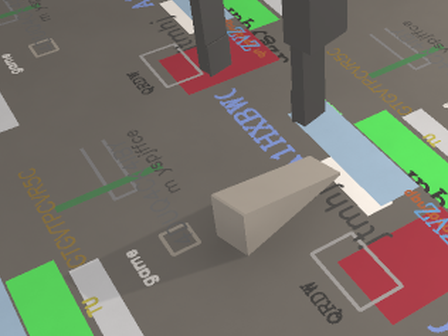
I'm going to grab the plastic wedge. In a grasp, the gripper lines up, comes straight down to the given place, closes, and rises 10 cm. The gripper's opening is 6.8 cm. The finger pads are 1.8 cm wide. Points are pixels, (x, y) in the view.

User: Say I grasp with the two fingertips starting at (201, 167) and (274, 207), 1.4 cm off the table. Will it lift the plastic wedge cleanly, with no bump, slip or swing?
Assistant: No
